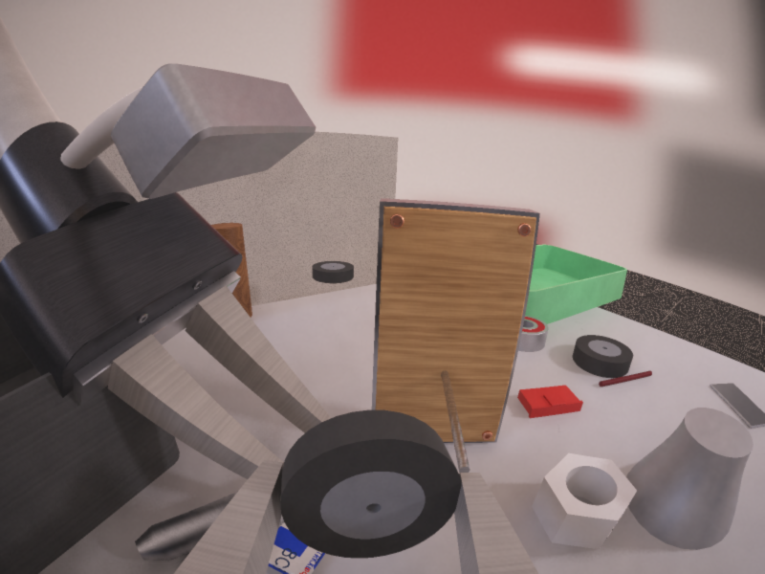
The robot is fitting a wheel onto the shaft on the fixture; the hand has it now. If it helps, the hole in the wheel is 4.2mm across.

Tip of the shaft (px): x=464, y=470
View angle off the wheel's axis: 44 degrees
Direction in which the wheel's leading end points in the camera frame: [-0.17, -0.27, 0.95]
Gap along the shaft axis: 9.1 mm
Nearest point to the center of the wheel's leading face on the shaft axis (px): x=468, y=490
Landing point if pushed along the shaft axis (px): x=368, y=455
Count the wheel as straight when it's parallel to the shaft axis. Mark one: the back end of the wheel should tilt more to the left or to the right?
left
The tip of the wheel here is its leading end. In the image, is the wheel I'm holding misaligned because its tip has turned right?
No
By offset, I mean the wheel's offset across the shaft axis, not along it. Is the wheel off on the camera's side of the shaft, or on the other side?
the camera's side
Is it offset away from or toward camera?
Toward
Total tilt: 12 degrees
